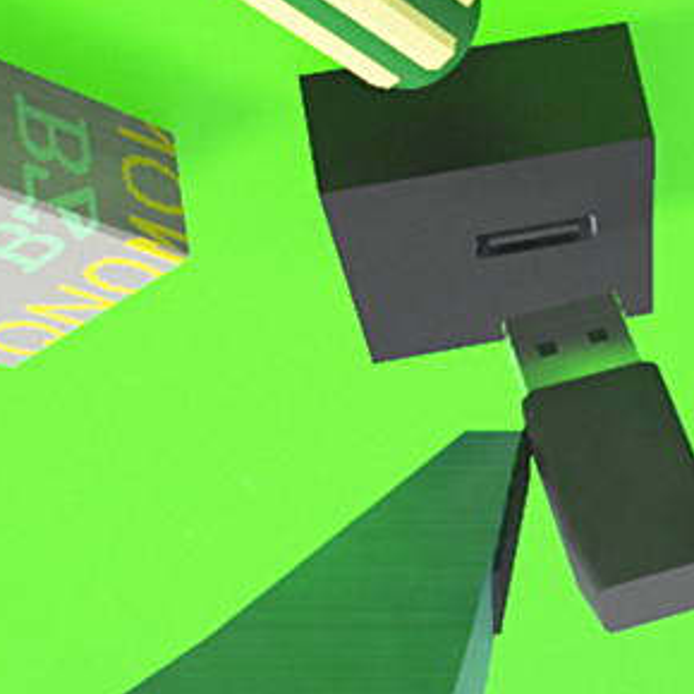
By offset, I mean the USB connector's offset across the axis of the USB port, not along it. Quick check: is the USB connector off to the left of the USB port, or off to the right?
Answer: It's off to the right.
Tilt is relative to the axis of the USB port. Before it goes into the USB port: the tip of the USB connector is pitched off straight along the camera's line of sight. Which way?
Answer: Away from the lens
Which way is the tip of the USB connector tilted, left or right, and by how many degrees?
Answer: Left, 6 degrees
